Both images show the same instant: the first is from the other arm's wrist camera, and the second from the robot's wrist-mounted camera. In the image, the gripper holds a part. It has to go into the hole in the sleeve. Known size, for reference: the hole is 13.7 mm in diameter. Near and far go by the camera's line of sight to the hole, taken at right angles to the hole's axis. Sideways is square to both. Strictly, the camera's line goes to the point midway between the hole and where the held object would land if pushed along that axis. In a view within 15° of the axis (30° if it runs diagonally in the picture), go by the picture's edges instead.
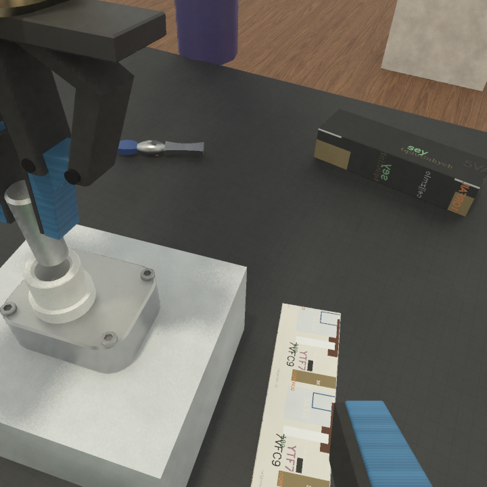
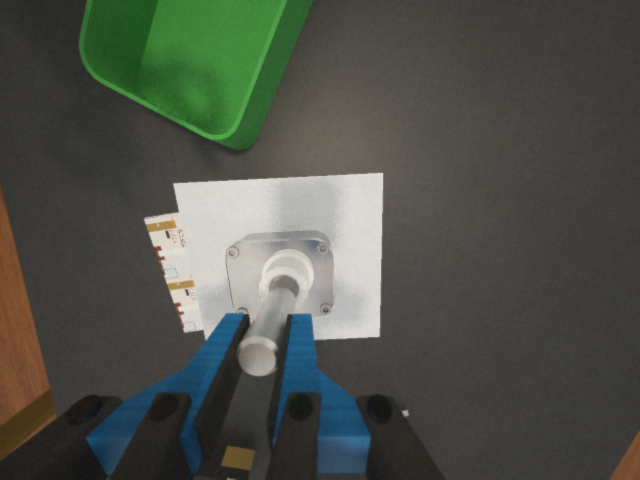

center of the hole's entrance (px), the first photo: [51, 266]
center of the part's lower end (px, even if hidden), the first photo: [53, 255]
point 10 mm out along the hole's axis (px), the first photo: [44, 249]
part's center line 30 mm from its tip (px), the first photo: [28, 201]
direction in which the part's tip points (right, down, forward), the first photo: [-0.03, 0.64, 0.77]
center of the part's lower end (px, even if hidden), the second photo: [281, 299]
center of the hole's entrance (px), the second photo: [283, 290]
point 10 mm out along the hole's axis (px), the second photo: [279, 302]
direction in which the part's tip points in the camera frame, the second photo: [0.02, -0.18, 0.98]
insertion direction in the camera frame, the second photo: [-0.01, -0.25, 0.97]
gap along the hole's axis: 3.6 mm
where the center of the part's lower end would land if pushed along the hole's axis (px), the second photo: [283, 295]
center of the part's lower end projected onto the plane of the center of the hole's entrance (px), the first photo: [55, 262]
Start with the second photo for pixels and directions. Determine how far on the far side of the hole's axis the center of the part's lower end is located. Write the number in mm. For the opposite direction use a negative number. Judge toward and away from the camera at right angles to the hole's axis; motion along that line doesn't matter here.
2.5
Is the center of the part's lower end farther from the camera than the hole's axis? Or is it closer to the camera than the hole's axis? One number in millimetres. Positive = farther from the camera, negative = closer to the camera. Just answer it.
2.5
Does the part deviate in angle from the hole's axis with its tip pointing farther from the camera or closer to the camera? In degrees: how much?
farther, 3°
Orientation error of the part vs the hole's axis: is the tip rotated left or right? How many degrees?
right, 3°
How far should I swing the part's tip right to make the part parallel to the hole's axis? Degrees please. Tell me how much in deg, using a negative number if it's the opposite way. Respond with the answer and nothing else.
-3
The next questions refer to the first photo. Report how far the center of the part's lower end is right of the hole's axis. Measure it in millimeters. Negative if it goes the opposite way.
2.1
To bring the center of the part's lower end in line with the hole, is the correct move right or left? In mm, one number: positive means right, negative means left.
-2.1
